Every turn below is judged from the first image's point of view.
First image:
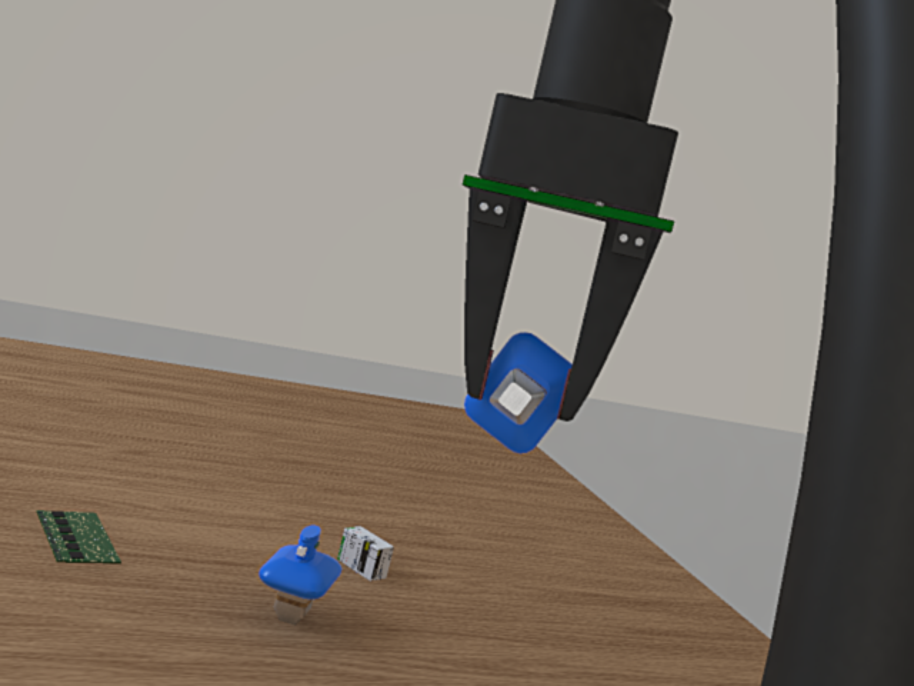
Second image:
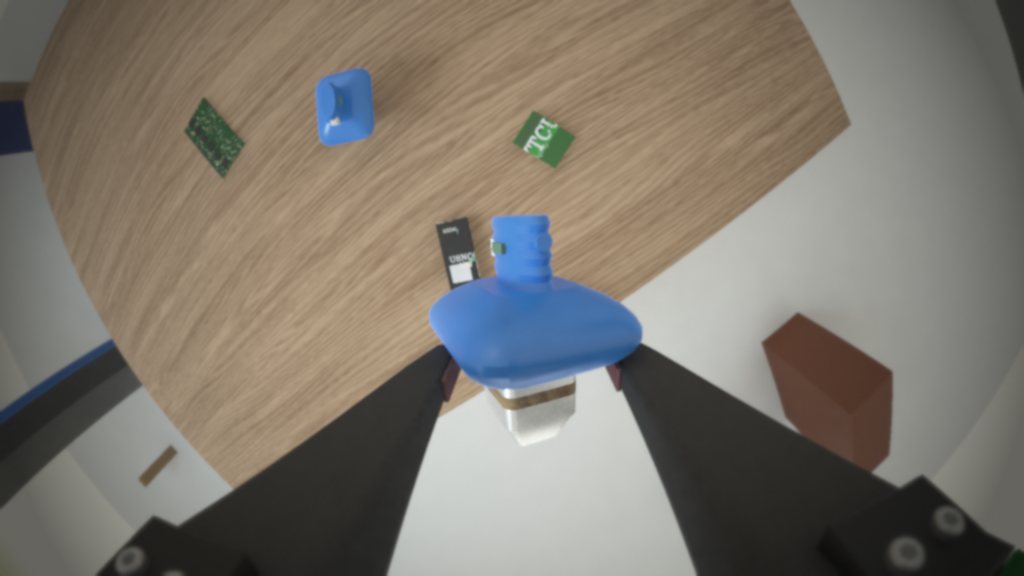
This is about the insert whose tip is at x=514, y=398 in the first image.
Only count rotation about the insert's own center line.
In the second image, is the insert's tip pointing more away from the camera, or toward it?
Away
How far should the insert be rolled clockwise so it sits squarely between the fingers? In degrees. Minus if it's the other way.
-24.1
